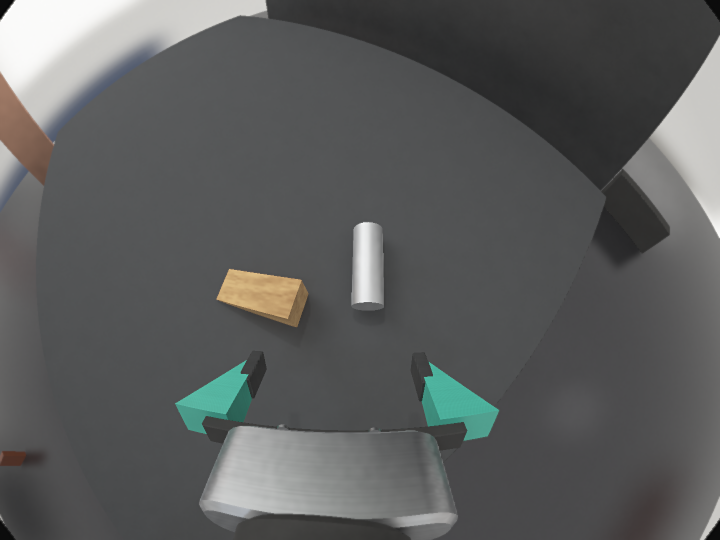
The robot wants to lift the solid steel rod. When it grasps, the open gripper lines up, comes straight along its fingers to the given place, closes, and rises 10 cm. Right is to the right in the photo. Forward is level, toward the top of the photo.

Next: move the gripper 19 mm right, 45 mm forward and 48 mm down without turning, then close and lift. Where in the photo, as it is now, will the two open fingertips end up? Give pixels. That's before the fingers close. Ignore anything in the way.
(312, 308) and (420, 307)

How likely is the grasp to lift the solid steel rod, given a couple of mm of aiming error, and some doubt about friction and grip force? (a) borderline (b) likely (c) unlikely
c

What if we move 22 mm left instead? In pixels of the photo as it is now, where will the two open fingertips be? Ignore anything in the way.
(231, 357) and (372, 363)

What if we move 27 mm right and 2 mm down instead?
(310, 363) and (453, 359)

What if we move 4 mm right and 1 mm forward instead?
(271, 359) and (417, 359)

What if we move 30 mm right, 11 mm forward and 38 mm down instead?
(323, 350) and (440, 347)

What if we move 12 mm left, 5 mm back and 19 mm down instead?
(257, 368) and (386, 372)

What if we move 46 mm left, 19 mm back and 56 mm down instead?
(233, 383) and (336, 390)

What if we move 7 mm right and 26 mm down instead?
(286, 364) and (413, 364)

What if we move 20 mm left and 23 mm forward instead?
(238, 320) and (376, 322)
